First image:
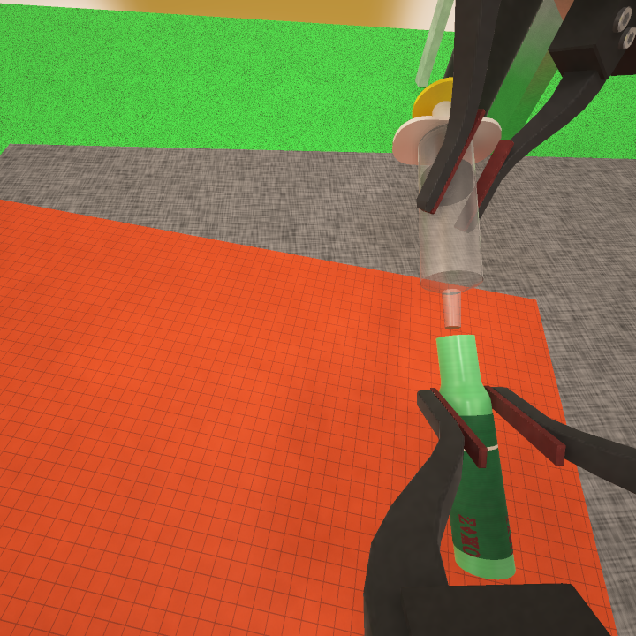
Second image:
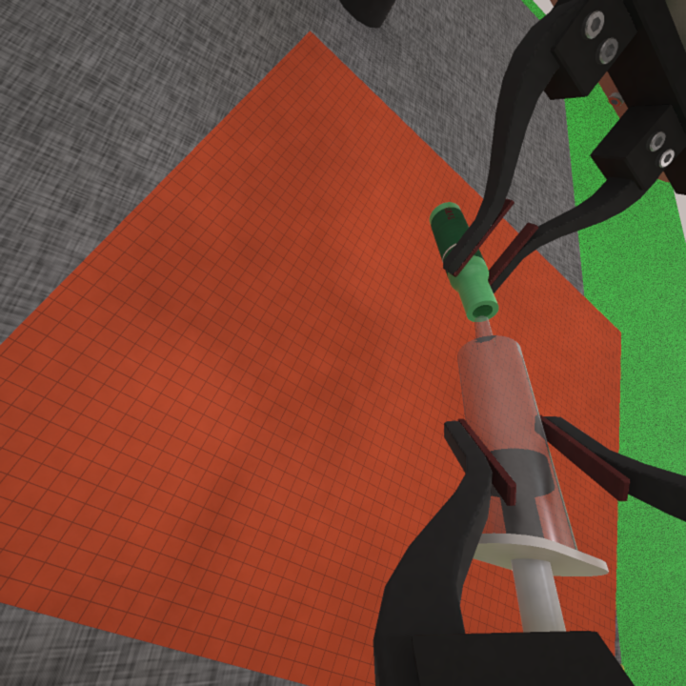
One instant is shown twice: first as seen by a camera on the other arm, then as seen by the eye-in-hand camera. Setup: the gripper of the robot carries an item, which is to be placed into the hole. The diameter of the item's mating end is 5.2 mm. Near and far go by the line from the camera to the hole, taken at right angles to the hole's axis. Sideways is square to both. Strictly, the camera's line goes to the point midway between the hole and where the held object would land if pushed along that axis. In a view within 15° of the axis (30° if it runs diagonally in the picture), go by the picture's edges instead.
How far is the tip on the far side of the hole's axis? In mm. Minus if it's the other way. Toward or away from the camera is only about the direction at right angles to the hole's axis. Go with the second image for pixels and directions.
0.3

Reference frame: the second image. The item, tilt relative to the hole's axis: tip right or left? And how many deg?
right, 6.5 degrees

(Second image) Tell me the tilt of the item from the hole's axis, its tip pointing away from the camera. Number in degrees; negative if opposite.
4.3

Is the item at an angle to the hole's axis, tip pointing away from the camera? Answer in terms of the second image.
yes
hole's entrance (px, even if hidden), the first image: (454, 337)
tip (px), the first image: (452, 327)
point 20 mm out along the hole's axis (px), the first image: (446, 269)
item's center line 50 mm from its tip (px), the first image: (446, 179)
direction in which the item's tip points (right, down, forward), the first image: [-0.07, 0.96, -0.26]
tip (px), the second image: (481, 320)
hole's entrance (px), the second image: (482, 311)
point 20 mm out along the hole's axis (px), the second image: (502, 362)
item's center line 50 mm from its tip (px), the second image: (513, 481)
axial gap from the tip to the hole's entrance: 2.9 mm
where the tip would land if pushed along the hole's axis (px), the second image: (478, 313)
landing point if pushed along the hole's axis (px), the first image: (454, 337)
